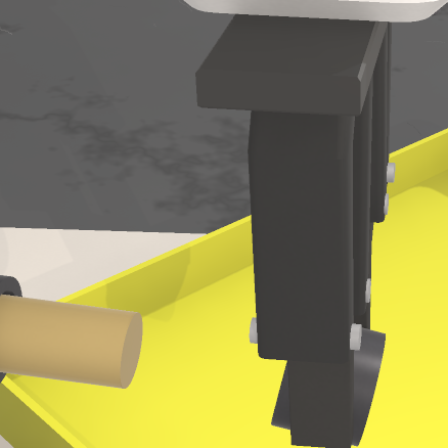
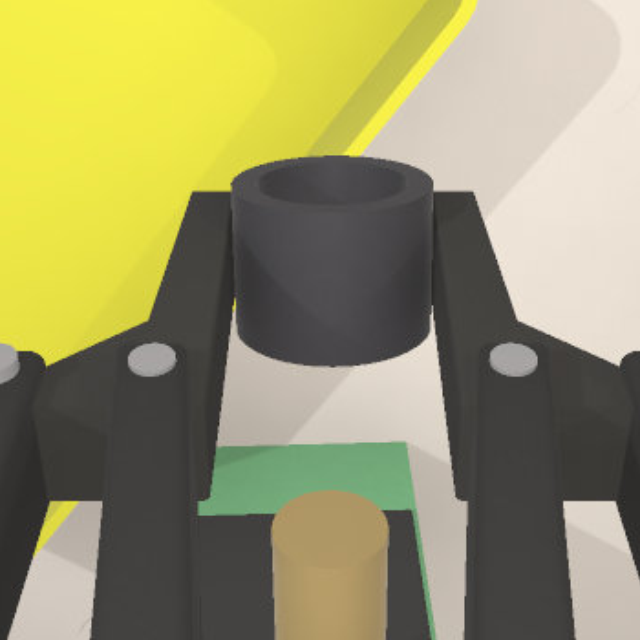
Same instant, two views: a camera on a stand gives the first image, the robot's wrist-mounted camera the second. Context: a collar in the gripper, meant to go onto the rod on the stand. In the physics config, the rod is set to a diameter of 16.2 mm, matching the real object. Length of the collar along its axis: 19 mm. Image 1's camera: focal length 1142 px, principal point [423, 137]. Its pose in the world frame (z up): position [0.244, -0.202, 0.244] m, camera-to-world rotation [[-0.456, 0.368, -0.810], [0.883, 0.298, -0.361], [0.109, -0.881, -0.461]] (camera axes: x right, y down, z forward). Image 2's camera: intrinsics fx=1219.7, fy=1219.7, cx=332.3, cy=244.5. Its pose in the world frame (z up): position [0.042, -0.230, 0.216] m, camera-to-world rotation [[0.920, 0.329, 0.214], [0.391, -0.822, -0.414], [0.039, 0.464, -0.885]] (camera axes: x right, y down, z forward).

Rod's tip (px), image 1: [131, 350]
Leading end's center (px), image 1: [285, 367]
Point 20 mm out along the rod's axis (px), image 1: [224, 362]
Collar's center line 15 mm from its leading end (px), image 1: [354, 385]
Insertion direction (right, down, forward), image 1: [-0.99, -0.13, 0.01]
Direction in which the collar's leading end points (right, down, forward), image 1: [-0.97, -0.25, -0.06]
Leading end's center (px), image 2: [333, 326]
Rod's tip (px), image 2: [330, 527]
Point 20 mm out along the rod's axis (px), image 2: [329, 408]
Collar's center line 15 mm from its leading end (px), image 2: [332, 212]
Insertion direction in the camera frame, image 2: [0.00, 0.89, 0.46]
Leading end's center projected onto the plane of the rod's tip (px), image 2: [334, 533]
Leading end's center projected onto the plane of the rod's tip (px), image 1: [130, 347]
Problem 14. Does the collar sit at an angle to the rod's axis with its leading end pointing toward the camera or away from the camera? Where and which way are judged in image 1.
Toward
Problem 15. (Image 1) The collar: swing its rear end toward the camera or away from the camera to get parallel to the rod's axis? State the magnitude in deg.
Toward, 5.4°
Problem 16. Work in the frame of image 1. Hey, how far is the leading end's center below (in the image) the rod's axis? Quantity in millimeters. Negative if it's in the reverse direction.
-0.6
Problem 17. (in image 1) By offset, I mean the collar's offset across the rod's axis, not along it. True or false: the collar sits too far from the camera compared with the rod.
False
